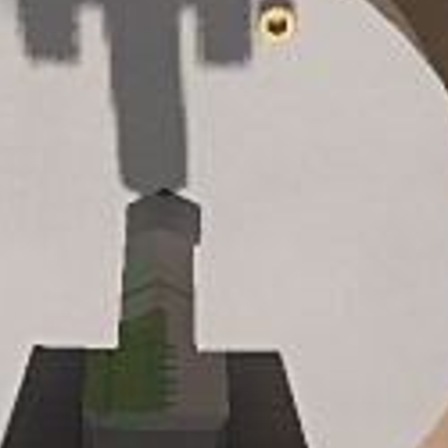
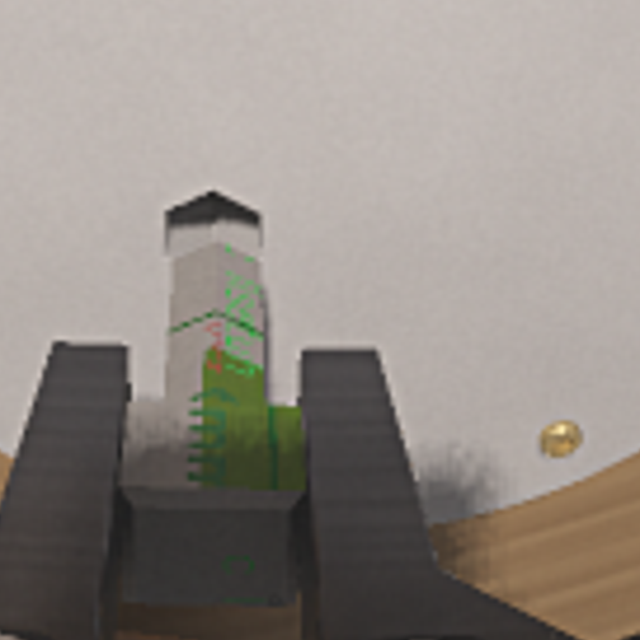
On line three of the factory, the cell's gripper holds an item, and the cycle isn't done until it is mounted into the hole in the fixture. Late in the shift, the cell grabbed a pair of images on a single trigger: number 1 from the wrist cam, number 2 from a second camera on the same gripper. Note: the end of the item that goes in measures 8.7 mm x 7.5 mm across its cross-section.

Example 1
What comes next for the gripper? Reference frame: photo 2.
It's lined up and straight, so slide it straight in.
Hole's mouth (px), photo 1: [163, 224]
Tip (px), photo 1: [158, 259]
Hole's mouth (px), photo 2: [212, 236]
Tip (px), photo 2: [216, 279]
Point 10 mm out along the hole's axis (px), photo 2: [210, 302]
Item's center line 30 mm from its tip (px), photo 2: [211, 526]
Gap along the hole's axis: 7.0 mm
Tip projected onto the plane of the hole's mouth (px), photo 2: [217, 234]
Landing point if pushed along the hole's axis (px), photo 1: [159, 226]
